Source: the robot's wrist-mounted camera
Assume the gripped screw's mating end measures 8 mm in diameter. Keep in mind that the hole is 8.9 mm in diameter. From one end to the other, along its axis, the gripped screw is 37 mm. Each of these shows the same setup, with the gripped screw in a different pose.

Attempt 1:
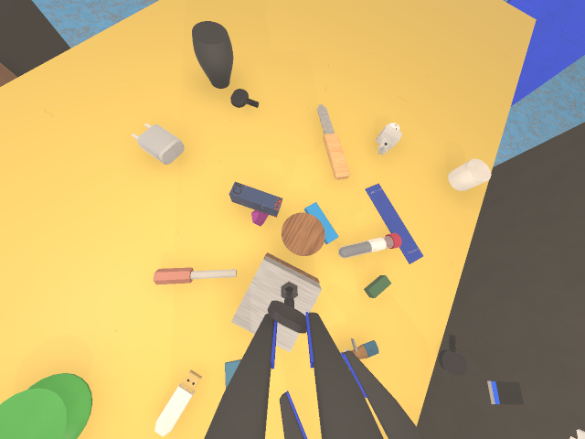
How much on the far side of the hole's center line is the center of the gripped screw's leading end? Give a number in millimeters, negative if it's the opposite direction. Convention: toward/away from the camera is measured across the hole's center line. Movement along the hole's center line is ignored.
0.0
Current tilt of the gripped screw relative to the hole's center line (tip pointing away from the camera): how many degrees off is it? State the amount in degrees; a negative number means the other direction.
0
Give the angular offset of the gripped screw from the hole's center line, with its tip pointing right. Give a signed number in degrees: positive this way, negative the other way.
0

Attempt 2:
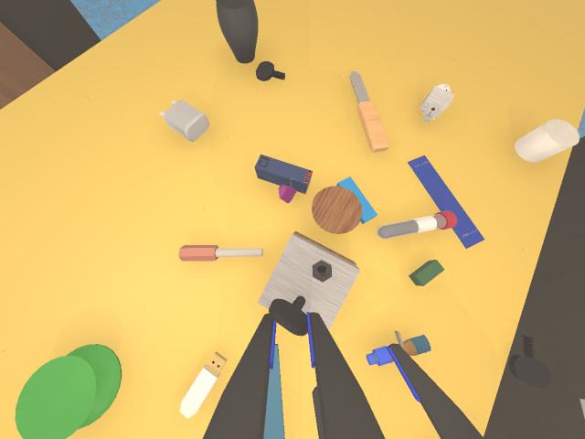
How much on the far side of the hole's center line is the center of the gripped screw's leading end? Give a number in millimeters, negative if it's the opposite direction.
24.3
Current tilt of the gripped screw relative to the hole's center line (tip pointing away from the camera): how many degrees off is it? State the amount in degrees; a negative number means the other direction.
-2
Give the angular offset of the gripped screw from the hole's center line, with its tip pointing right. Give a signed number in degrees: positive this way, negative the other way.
12

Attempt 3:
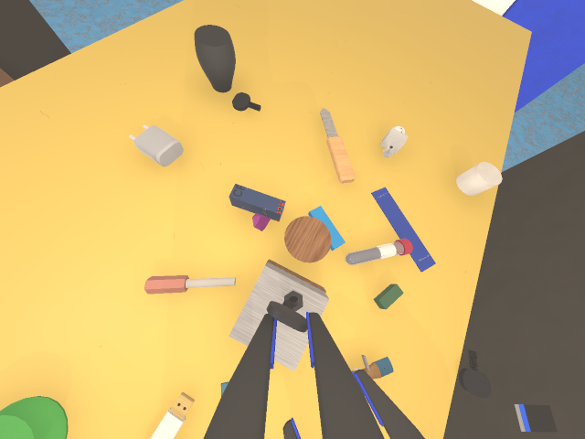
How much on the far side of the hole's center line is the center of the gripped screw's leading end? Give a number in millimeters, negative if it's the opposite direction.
1.1
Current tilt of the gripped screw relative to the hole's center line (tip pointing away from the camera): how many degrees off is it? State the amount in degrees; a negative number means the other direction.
4
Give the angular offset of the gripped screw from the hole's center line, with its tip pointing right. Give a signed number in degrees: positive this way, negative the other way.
-2

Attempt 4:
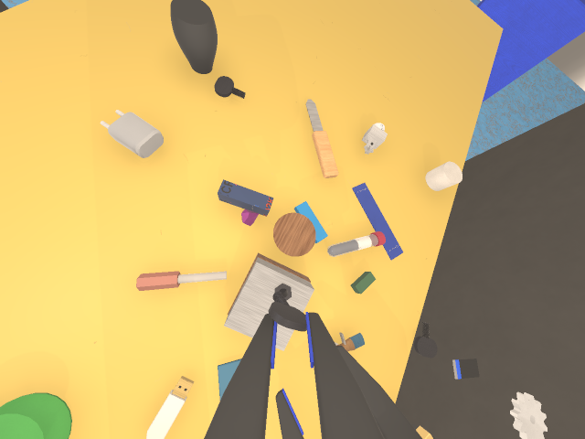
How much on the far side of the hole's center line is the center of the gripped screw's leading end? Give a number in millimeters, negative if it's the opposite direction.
-8.9
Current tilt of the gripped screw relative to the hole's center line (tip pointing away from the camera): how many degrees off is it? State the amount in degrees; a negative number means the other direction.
-10
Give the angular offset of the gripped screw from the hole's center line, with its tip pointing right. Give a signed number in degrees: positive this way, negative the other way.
-14

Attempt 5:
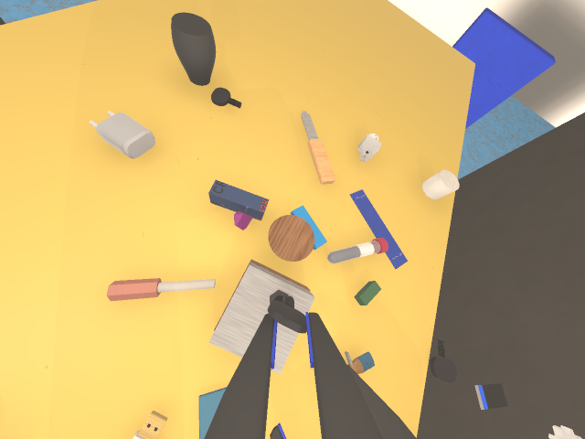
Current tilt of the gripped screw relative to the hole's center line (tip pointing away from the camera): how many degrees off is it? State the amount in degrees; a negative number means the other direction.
-1
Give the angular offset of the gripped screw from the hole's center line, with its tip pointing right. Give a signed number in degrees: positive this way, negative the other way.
9

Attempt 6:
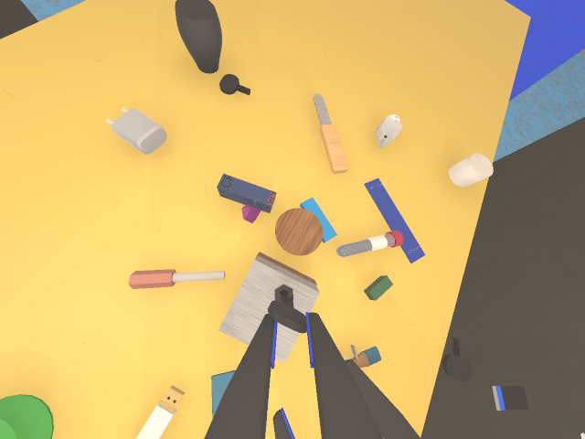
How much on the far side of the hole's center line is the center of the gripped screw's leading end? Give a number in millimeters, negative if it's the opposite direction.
3.2
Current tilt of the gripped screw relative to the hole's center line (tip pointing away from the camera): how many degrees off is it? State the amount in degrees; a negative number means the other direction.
0
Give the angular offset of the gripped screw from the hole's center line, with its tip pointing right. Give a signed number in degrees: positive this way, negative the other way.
0
